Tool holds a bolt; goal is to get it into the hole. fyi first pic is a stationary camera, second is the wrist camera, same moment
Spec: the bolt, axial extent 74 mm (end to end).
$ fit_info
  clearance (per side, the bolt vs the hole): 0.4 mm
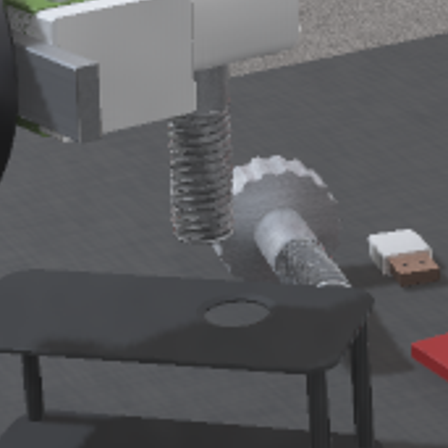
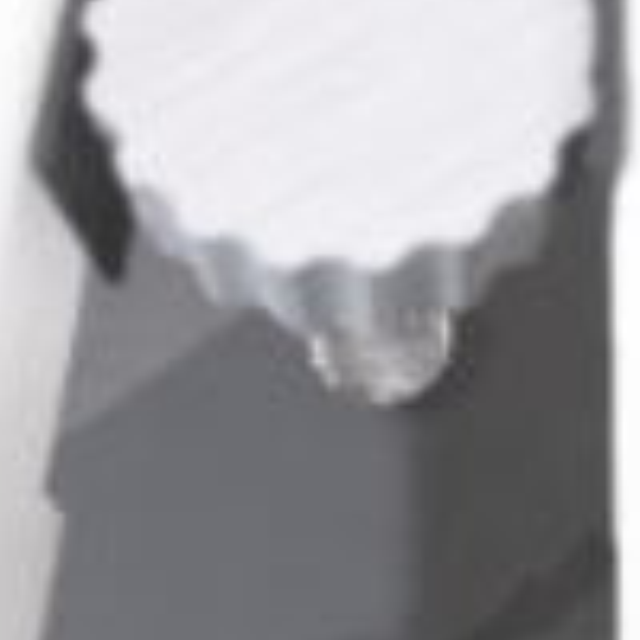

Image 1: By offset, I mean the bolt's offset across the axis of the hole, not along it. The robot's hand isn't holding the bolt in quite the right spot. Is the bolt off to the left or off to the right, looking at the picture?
It's off to the left.
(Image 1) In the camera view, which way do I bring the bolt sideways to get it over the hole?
To the right
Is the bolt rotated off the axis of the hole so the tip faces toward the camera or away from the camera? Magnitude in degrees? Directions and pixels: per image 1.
4° away
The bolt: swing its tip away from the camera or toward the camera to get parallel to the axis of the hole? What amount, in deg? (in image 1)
4° toward
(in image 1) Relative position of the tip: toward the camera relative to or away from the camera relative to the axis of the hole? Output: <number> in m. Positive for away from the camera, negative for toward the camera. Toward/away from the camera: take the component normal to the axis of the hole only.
-0.0010
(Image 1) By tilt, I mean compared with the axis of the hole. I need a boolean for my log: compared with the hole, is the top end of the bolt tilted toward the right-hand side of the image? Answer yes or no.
yes
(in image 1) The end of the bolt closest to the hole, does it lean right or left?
It leans left.
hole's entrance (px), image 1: (236, 309)
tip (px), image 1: (203, 232)
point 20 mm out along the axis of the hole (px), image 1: (230, 236)
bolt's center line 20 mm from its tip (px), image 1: (200, 160)
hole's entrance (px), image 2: (425, 347)
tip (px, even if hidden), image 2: (381, 339)
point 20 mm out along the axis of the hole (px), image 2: (410, 294)
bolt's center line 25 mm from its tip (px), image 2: (373, 261)
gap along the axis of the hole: 0.0220 m
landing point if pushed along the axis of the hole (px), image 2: (400, 394)
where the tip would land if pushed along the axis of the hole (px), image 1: (210, 313)
